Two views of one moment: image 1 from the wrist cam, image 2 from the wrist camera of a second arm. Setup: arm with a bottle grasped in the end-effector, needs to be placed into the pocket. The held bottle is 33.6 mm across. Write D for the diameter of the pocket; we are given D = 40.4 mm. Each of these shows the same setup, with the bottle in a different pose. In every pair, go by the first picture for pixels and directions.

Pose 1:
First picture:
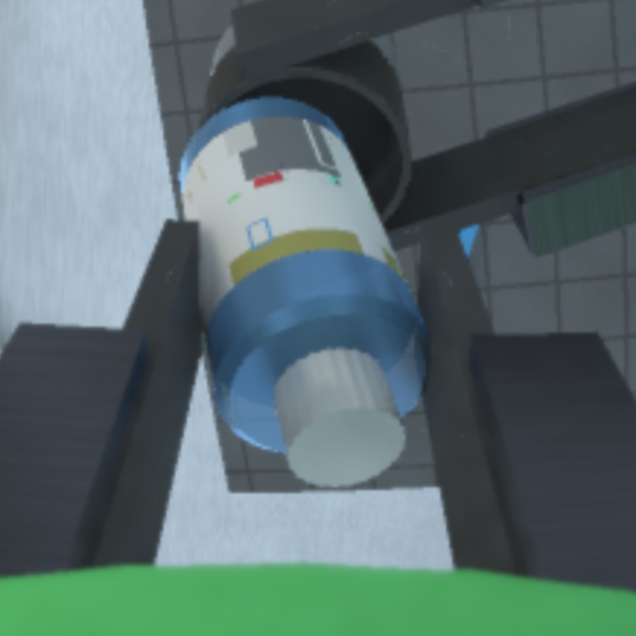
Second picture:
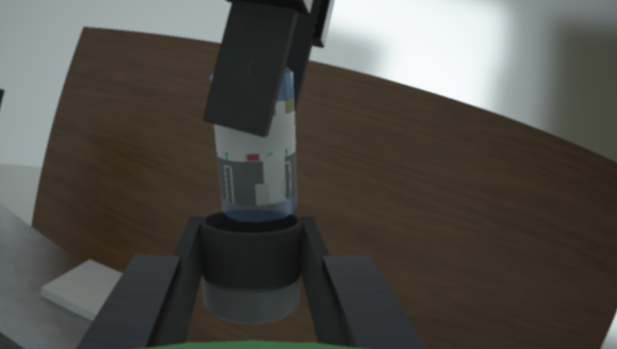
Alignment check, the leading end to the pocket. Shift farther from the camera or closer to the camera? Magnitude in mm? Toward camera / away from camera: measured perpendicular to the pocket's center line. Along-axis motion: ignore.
1 mm farther
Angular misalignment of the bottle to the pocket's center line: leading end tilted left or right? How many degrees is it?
12° left
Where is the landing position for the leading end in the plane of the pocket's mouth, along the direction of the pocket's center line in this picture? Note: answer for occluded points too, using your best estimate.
[264, 159]

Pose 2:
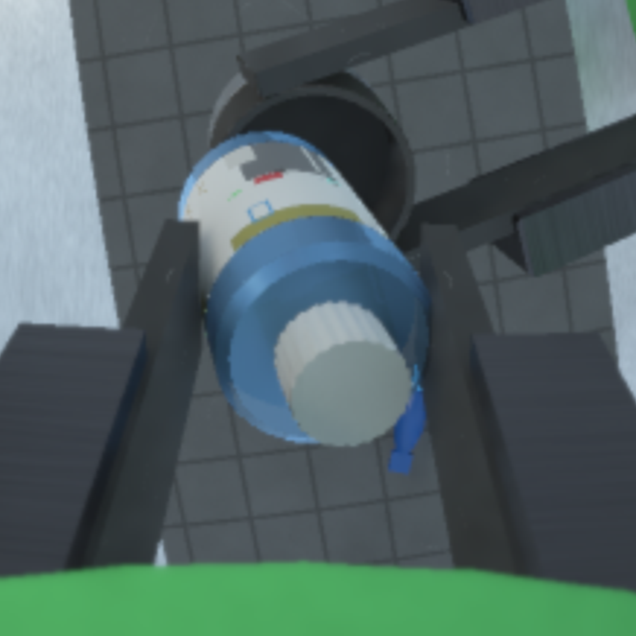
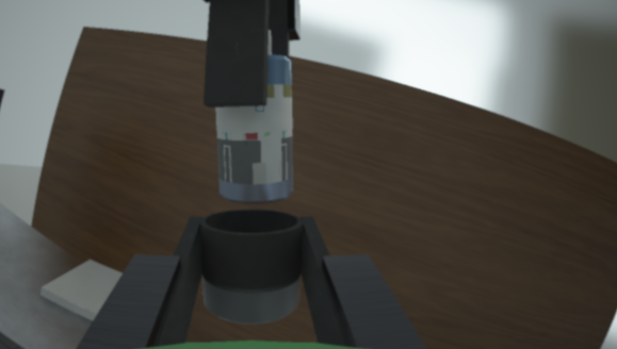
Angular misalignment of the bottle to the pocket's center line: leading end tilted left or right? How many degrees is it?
6° left
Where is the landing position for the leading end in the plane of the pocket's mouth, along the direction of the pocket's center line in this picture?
[258, 194]

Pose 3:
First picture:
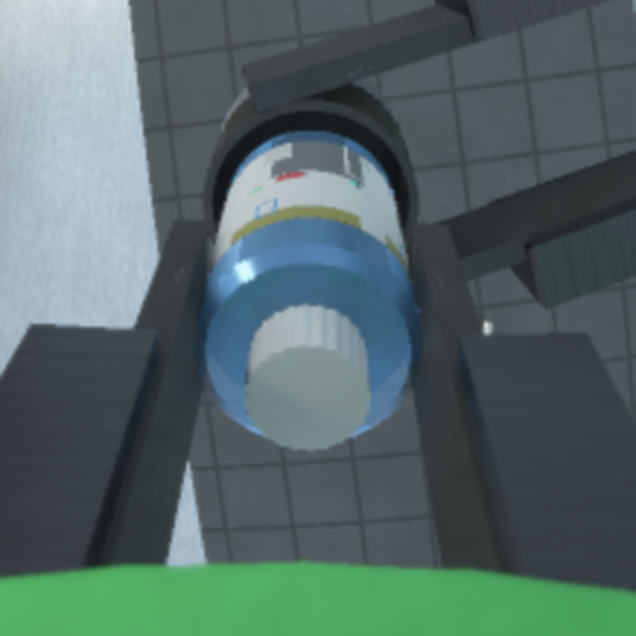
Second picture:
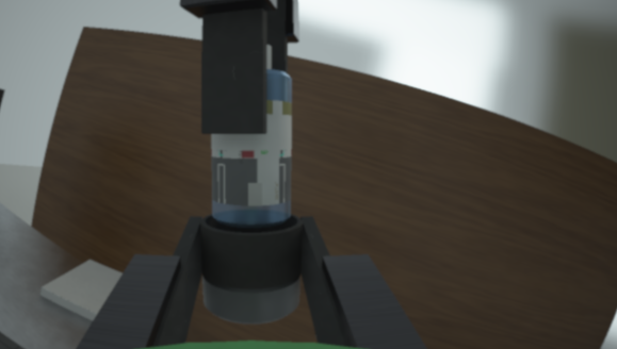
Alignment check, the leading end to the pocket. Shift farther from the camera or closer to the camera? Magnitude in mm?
0 mm
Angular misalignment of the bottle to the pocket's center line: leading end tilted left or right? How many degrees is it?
0°
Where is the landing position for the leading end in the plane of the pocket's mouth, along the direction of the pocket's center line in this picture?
[310, 206]
